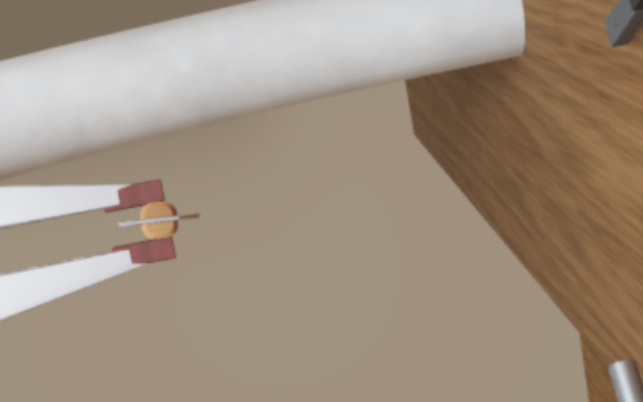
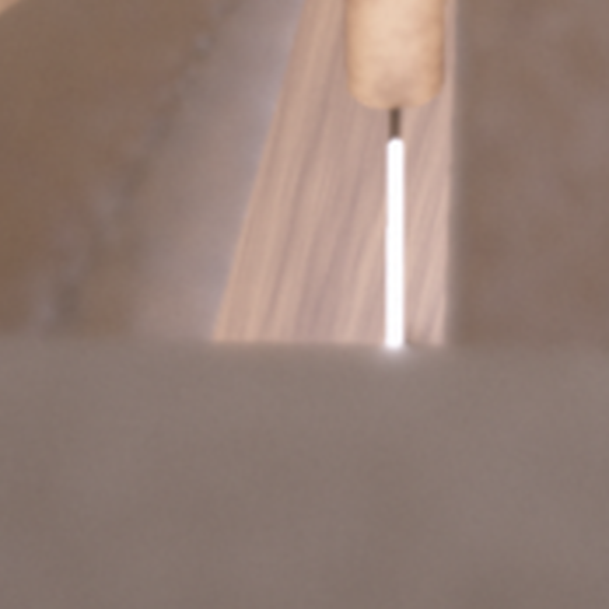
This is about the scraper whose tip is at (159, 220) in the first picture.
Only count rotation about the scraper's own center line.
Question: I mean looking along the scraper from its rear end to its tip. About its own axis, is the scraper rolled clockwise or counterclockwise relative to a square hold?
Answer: Counterclockwise
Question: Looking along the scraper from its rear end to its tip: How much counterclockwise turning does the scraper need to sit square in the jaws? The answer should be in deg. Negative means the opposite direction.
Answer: -4.5
